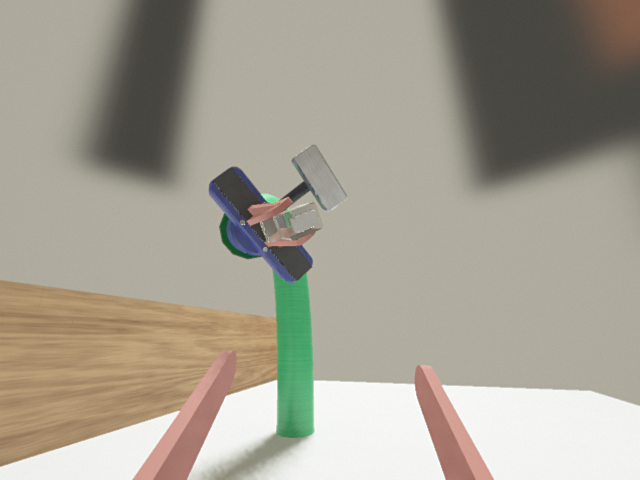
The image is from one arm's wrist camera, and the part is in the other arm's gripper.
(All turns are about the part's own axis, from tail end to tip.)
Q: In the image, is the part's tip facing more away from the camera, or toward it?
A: toward
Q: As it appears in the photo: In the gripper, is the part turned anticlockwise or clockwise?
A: clockwise
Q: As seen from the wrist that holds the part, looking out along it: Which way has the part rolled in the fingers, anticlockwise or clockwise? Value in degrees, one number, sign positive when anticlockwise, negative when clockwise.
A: 18
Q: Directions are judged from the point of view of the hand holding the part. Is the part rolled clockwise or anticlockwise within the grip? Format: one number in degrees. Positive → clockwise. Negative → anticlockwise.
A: -18
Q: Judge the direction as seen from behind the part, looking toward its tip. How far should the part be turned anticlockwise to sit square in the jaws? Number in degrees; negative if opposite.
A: -18
